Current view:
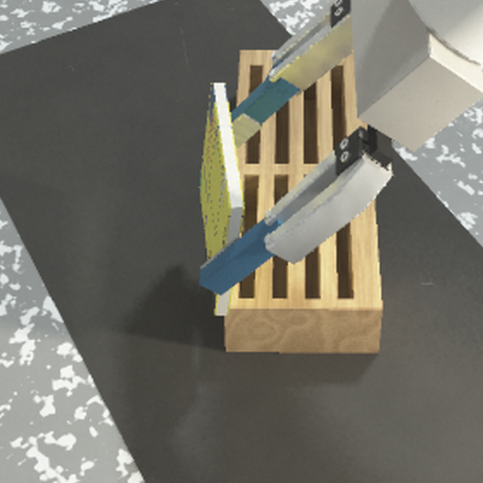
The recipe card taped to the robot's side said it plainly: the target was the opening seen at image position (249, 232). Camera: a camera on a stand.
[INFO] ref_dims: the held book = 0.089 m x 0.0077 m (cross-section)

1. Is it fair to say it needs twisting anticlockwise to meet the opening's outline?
No
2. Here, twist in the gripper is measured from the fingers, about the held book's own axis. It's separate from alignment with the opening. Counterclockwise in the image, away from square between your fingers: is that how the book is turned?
Yes
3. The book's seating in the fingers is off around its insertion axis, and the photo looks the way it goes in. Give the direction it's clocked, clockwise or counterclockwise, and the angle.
counterclockwise, 9°
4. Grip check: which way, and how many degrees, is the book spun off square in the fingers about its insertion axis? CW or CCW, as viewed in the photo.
CCW 9°
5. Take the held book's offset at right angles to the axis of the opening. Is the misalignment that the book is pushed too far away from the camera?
No
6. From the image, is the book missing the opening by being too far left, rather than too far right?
Yes
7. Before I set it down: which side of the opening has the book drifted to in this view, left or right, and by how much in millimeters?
Left, 20.4 millimeters
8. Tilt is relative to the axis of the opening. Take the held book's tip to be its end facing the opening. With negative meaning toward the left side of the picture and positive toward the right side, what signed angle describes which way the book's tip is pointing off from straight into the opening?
-7°
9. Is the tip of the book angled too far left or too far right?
Too far left
